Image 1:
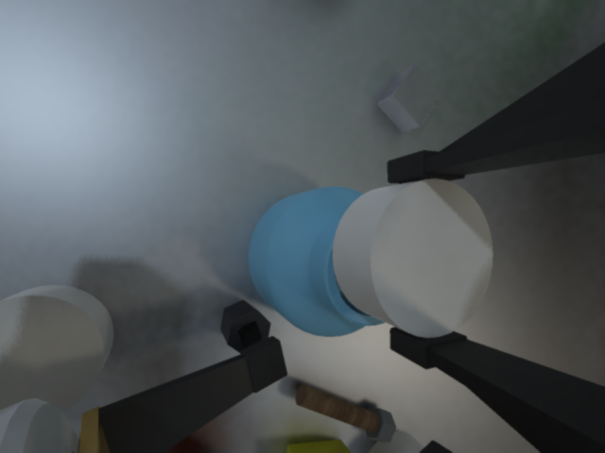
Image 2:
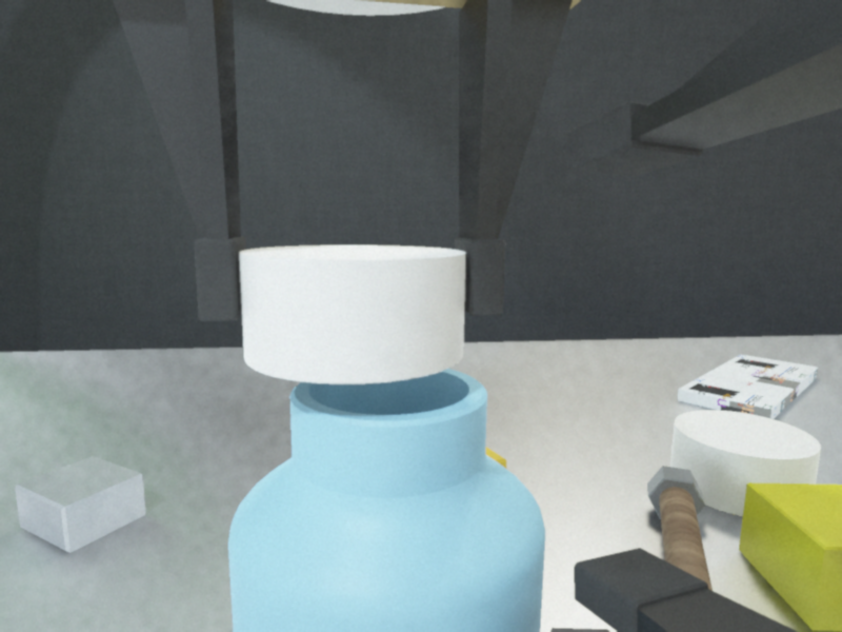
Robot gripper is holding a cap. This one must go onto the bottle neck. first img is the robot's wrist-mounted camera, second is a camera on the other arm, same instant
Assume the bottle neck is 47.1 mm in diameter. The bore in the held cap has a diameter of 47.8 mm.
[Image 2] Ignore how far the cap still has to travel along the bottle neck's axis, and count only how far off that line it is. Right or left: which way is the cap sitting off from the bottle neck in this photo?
left

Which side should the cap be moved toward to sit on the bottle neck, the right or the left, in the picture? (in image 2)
right
